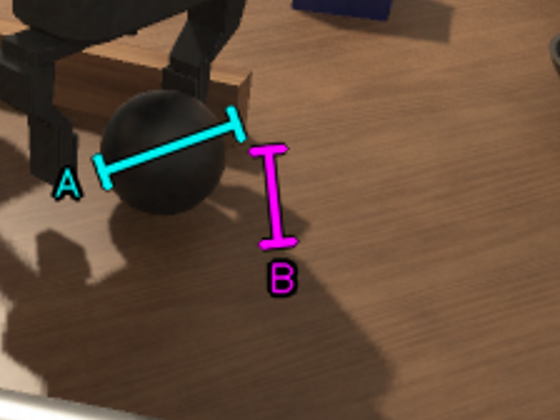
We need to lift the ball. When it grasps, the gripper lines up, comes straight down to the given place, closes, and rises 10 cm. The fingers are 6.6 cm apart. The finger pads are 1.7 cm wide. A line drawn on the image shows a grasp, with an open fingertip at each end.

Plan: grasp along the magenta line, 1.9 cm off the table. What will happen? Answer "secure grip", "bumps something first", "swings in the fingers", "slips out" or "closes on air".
closes on air
